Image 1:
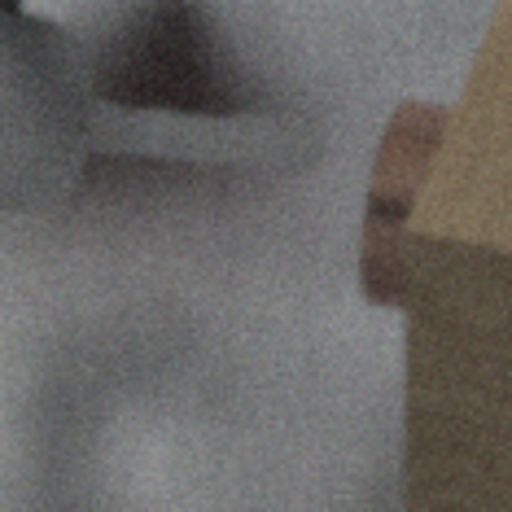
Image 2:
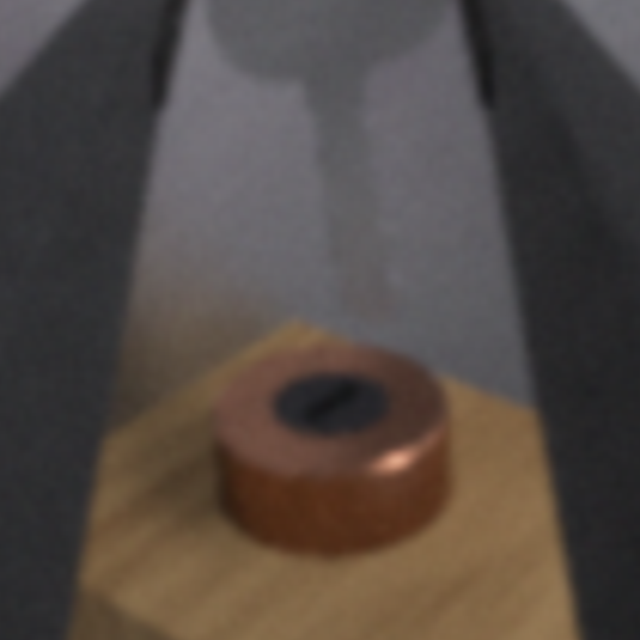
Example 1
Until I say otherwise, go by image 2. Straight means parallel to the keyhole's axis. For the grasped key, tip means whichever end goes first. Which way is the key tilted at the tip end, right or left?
Right
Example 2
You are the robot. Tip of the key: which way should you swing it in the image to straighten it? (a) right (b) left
b
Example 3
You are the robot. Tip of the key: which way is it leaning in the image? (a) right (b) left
a
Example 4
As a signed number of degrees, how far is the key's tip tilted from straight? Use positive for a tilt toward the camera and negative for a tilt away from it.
-6°
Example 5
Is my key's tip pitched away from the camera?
Yes.
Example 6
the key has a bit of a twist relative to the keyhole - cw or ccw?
cw
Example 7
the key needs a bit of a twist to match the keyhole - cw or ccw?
ccw
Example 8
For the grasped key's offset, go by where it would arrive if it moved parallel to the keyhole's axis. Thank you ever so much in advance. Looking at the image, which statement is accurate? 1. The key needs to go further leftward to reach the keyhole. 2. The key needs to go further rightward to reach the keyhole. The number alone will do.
1
